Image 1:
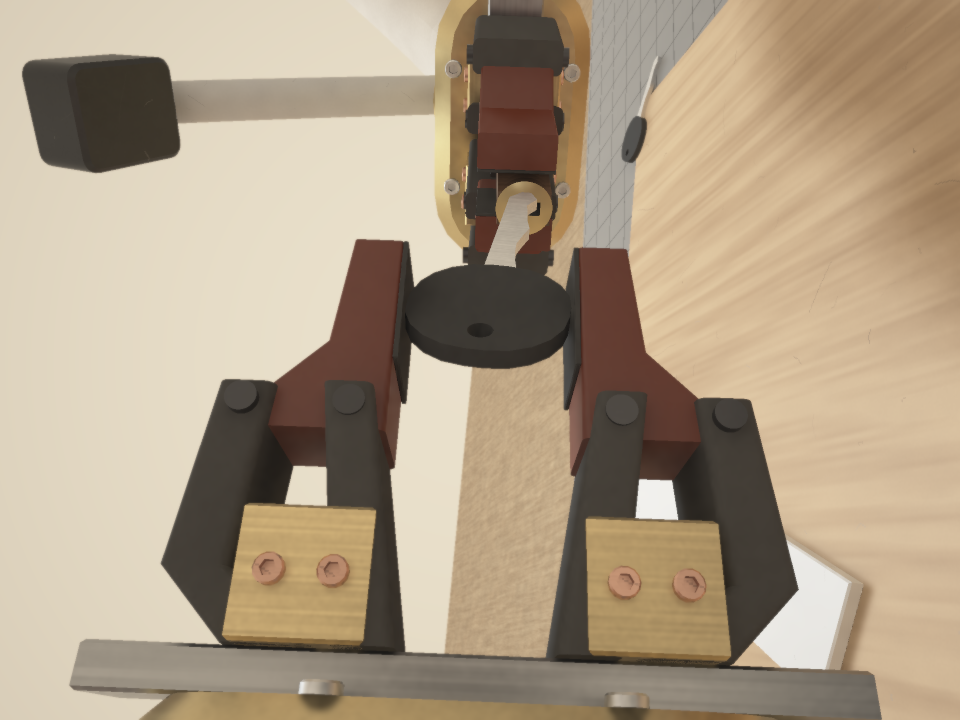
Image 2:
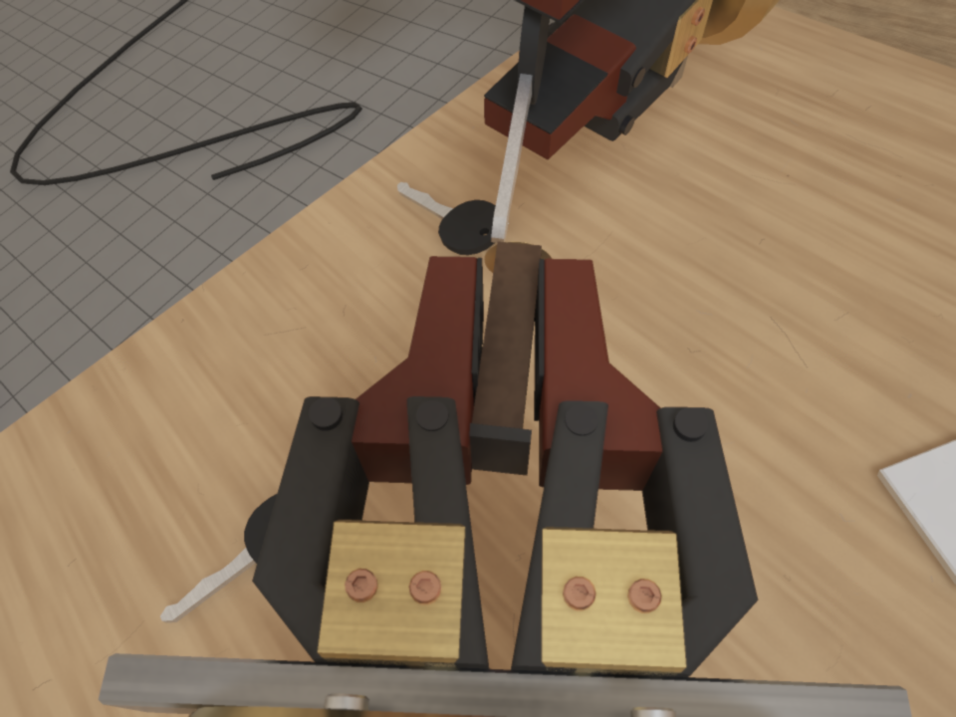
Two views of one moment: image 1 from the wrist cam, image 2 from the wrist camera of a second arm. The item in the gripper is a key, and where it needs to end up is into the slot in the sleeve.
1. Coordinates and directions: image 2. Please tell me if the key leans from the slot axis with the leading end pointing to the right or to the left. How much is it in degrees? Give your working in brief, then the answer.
Leading end at (497, 240)
30 mm back along its center line: (523, 99)
If it were straight, that would be at (515, 116)
The difference has a component of 6.1 px to the right
At about 5.2 px/mm, that's 6.1 / 5.2 = 1.2 mm
Its rear end leans asin(1.2 / 30) = 2° that way, so its leading end points to the left
Answer: 2 degrees left

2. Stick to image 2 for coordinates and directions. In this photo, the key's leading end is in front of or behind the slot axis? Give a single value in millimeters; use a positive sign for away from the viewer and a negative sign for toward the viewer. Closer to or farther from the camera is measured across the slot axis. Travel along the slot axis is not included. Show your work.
Image 2: leading end at (497, 240), slot at (518, 262)
Image 1: leading end at (526, 197), slot at (523, 208)
Let g be the gap along the axis, d the offset away from image 2's camera, and s the offset to the right in image 2
s ≈ -4.2 mm
In image 2 it looks 3.5 mm out along the axis: 0.82 g - 0.57 d - 0.01 s = 3.5
In image 1 it looks 0.7 mm across the axis (right is positive): 1.0 d - 0.07 s = 0.7
Solving: g = 4.5 mm, d = 0.4 mm
Answer: 0.4

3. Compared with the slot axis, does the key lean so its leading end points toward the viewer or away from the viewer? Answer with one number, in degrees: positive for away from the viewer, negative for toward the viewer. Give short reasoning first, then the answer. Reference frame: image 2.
Leading end at (497, 240)
30 mm back along its center line: (523, 99)
If it were straight, that would be at (515, 116)
The difference has a component of 18.9 px toward the viewer
At about 3.88 px/mm, that's 18.9 / 3.88 = 4.9 mm
Its rear end leans asin(4.9 / 30) = 9° that way, so its leading end points away from the viewer
Answer: 9

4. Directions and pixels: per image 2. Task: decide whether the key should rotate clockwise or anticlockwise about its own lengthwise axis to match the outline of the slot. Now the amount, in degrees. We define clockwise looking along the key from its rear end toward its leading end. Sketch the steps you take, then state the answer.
Across its leading end, its midline runs from (491, 239) to (504, 241)
Matched to the slot, that would run from (491, 239) to (504, 241)
So it's rolled about 0°
Answer: 0 degrees

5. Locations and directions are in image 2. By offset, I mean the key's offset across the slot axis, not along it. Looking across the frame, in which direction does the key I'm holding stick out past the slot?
To the left.

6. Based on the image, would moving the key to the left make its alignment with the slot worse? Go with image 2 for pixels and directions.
Yes
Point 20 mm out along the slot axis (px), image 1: (527, 247)
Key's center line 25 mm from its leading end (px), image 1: (508, 252)
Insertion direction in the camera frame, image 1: [0.02, -0.54, 0.84]
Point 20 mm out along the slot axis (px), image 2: (529, 174)
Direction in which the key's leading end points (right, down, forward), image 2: [-0.17, 0.94, -0.31]
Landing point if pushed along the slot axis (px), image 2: (494, 261)
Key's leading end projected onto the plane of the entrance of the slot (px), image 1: (525, 190)

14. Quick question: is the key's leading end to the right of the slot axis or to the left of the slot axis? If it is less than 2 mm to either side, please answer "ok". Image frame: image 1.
ok

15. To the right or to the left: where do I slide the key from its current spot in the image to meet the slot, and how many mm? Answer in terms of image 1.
To the left, 0.7 mm

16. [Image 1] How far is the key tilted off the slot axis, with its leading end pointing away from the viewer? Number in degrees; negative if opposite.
-2
